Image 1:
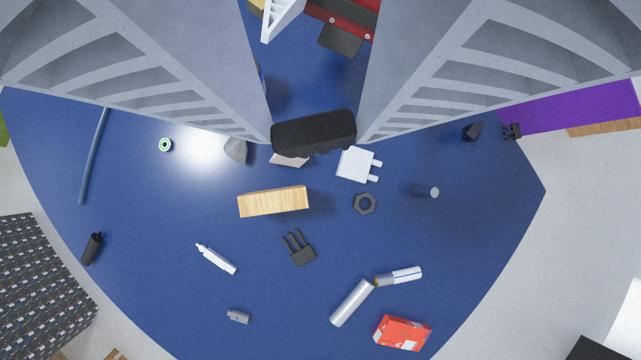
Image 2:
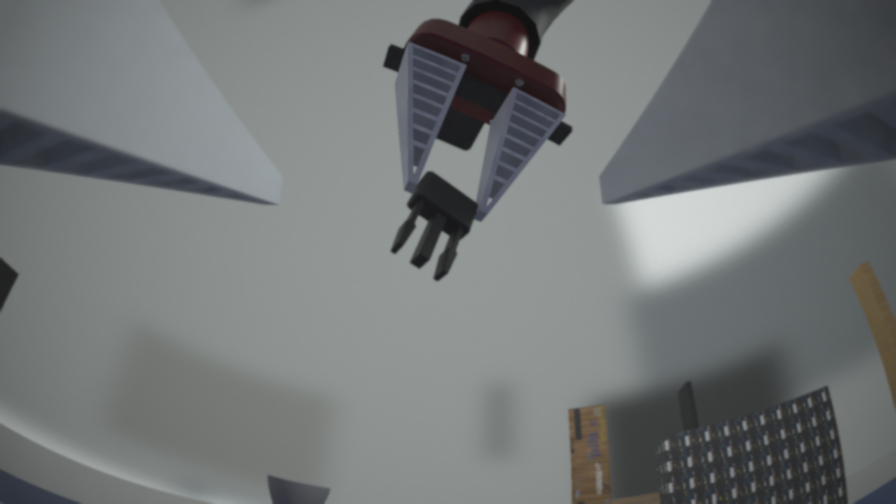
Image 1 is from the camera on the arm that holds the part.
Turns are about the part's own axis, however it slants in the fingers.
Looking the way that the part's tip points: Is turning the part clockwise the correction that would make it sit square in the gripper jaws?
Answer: Yes
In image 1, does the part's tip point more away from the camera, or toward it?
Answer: Away
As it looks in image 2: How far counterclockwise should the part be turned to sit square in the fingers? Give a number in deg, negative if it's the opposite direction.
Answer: 11
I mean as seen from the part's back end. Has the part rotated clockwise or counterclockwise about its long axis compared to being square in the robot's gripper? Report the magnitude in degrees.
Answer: Counterclockwise, 11°
